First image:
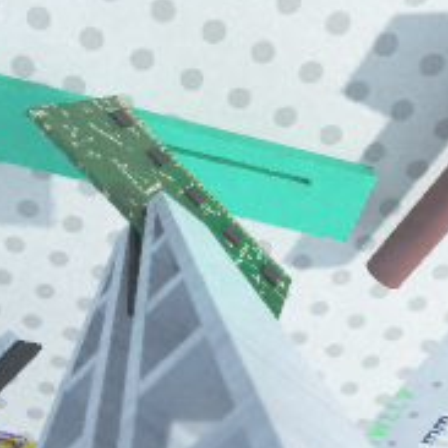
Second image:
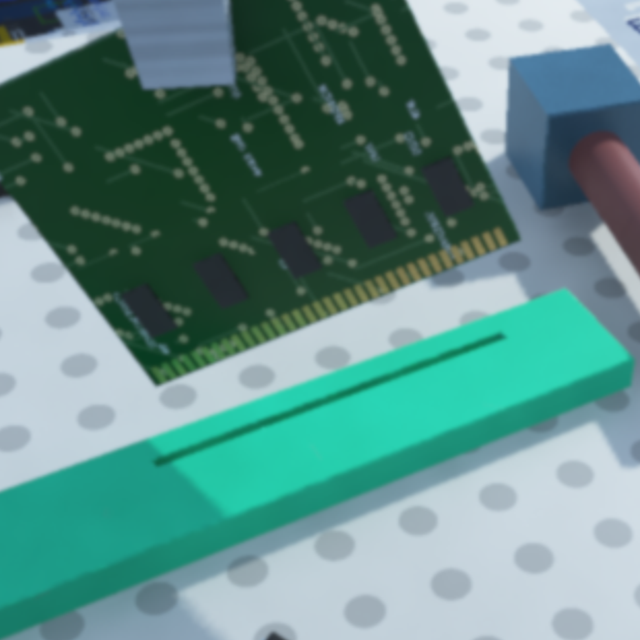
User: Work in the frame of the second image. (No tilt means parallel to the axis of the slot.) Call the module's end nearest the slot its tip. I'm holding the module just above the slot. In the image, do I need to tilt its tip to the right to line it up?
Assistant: No
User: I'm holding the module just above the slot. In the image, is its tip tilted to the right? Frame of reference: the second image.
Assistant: Yes
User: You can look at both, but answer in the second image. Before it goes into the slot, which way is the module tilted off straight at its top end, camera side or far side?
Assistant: Far side
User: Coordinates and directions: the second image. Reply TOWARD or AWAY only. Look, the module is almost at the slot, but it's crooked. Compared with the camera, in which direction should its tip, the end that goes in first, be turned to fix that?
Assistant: AWAY
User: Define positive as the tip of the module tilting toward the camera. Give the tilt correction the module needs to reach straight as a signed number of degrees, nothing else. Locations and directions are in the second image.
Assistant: -7.7
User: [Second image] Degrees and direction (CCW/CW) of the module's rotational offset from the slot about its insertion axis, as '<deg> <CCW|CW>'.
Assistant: 26.5 CW
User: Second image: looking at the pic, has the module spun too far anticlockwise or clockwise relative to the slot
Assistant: clockwise
